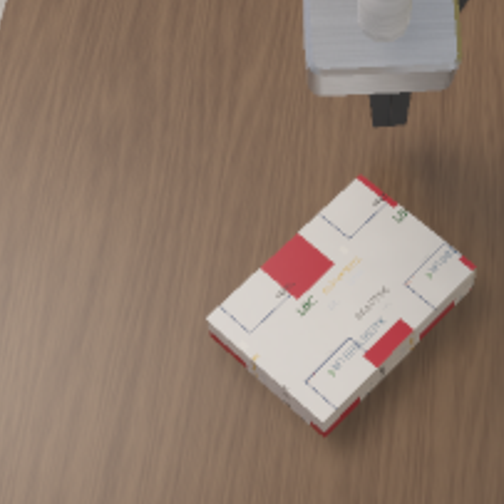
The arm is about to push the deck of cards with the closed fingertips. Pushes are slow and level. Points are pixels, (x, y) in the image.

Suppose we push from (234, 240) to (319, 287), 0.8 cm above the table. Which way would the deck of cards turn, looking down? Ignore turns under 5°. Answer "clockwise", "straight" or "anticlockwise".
straight
